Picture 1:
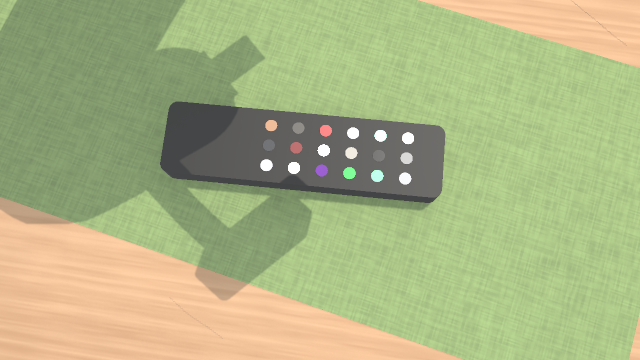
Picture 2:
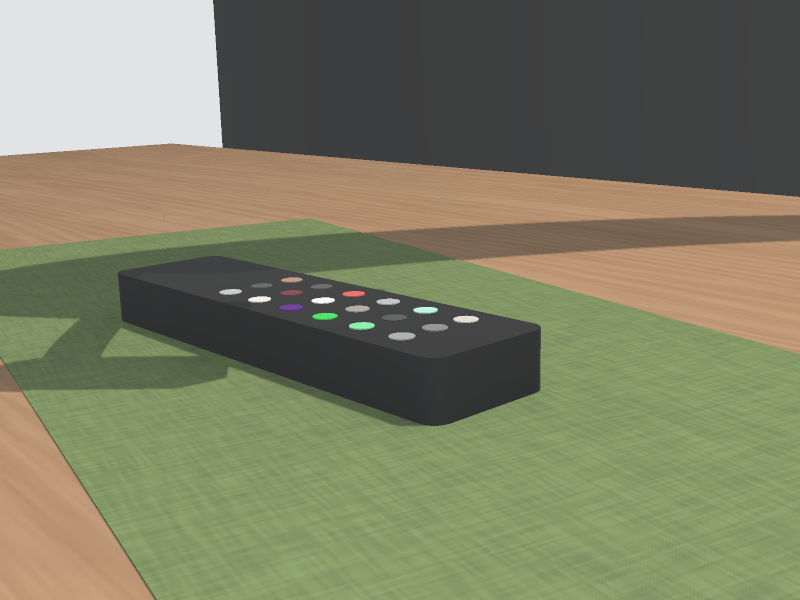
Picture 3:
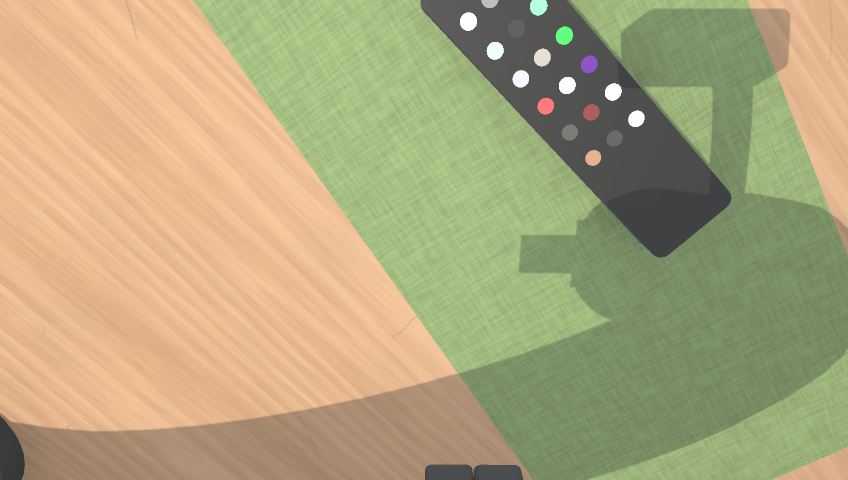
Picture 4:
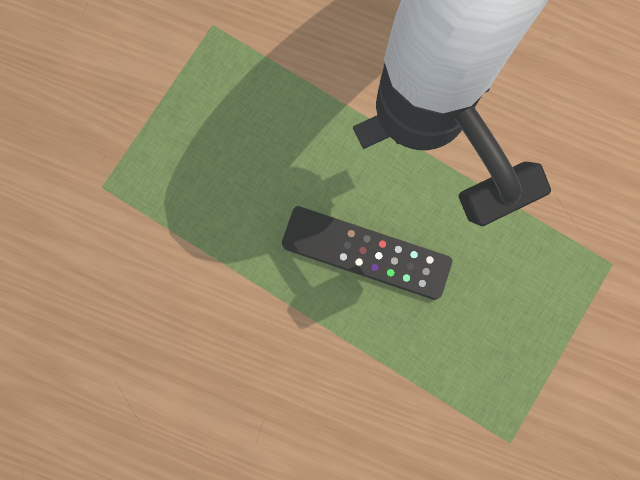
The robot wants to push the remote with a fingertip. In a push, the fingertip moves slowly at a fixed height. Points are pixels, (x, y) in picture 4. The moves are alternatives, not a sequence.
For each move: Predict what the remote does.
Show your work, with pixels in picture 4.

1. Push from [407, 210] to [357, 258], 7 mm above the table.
Center of mass: [366, 253]
Looking along the push, its line passes 2 mm right of the center of mass.
That leaves almost no lever to turn it.
Answer: It slides along with almost no turn.

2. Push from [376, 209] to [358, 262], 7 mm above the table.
Center of mass: [366, 253]
Looking along the push, its line passes 5 mm right of the center of mass.
Pushing on the right turns it counterclockwise.
Answer: It slides, and turns counterclockwise by about 30° (seen from above).

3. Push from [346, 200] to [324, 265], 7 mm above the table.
Center of mass: [366, 253]
Looking along the push, its line passes 35 mm right of the center of mass.
Pushing on the right turns it counterclockwise.
Answer: It slides, and turns counterclockwise by about 35° (seen from above).
